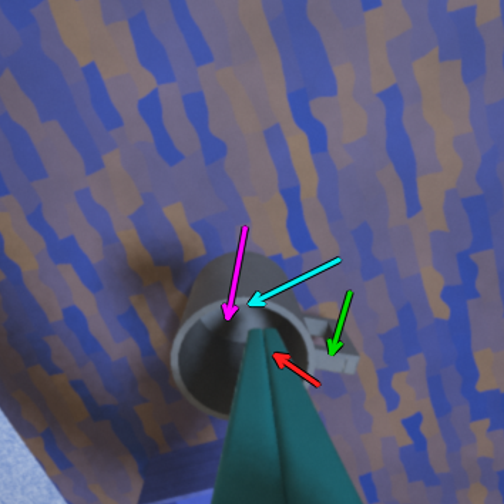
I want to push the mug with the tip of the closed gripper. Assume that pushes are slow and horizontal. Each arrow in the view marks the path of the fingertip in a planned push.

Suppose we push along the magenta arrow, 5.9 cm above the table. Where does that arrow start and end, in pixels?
From (245, 227) to (227, 317)

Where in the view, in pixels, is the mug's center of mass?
(252, 322)

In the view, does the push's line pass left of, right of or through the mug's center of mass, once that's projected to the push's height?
Left of it

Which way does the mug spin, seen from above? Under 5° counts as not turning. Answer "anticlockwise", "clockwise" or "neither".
anticlockwise
